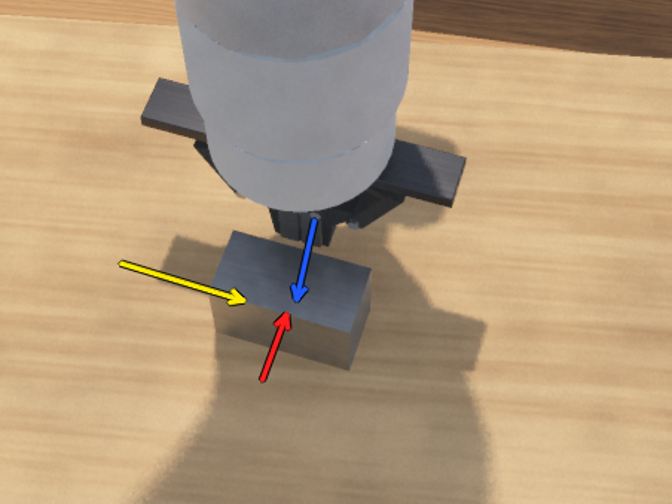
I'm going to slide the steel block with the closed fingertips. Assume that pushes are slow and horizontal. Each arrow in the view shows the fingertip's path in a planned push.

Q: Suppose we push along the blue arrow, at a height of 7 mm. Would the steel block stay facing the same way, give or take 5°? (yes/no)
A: yes
